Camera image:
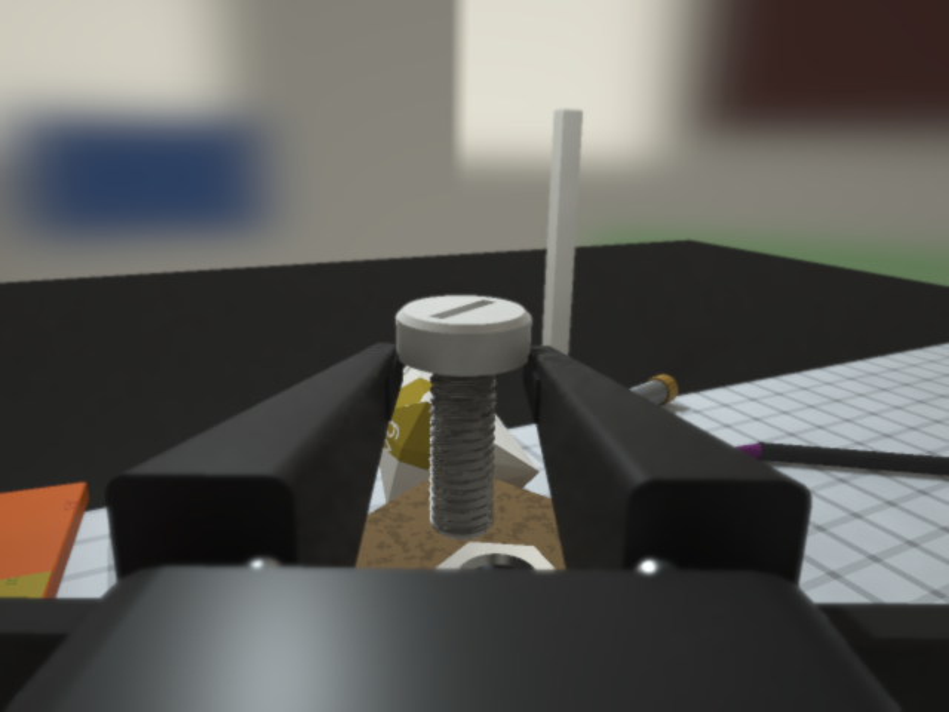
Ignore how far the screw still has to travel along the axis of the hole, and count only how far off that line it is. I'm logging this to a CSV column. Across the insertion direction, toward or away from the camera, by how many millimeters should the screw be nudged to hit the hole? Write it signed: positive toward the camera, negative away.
8
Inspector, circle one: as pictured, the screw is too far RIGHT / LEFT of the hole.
Left
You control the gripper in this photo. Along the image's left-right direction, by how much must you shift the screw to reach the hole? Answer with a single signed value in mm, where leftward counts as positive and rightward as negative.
-9 mm
